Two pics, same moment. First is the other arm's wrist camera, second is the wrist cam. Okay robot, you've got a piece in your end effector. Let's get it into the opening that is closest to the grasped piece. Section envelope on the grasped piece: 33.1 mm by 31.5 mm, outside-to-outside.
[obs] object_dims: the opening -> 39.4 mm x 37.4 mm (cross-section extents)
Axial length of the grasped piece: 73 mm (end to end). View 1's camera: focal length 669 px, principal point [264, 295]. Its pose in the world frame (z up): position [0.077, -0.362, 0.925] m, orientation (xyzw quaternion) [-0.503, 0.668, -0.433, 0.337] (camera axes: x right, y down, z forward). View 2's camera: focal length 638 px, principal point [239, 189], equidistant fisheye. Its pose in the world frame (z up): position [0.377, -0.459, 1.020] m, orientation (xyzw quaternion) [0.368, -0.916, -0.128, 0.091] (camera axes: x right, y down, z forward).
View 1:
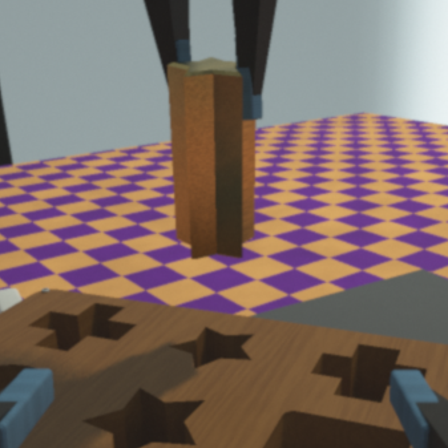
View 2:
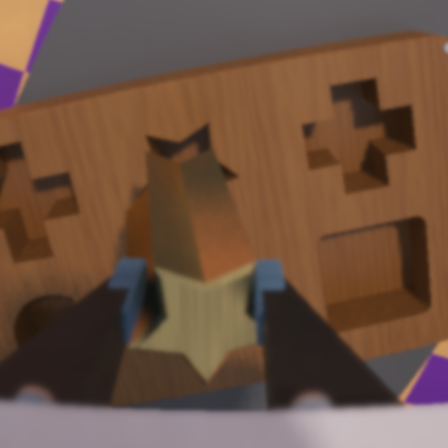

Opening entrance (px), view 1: [215, 346]
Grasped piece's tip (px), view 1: [215, 245]
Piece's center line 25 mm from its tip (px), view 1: [214, 189]
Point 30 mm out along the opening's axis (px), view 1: [211, 283]
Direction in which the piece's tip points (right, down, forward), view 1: [-0.02, 0.86, 0.50]
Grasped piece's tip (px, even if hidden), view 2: [179, 190]
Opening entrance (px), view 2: [185, 170]
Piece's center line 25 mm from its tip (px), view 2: [186, 225]
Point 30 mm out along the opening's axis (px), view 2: [185, 195]
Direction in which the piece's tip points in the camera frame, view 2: [-0.16, -0.38, 0.91]
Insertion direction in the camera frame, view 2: [-0.07, -0.30, 0.95]
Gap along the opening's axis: 44.4 mm
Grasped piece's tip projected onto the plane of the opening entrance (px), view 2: [181, 154]
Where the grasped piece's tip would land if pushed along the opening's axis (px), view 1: [220, 340]

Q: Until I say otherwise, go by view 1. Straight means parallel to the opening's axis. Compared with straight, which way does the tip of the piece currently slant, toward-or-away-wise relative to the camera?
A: Away from the camera

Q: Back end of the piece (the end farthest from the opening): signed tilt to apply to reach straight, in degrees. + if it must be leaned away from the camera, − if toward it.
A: 7°

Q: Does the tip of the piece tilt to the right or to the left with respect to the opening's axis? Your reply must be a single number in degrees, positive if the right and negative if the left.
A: -1

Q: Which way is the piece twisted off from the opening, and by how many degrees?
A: Clockwise, 11°

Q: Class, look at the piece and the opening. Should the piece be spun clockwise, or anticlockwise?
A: anticlockwise

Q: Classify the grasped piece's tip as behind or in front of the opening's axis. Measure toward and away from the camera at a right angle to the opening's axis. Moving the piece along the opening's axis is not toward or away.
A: Behind
